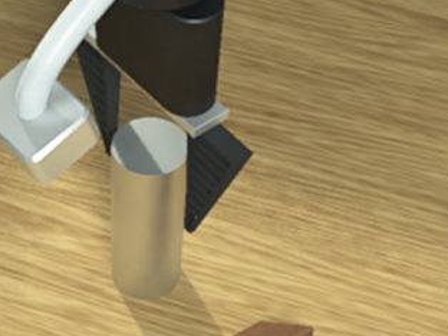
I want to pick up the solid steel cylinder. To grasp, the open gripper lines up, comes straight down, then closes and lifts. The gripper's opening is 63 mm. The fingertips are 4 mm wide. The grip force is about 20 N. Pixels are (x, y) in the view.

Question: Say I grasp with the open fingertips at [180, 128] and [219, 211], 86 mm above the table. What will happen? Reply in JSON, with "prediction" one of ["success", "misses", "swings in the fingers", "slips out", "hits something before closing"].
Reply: {"prediction": "misses"}
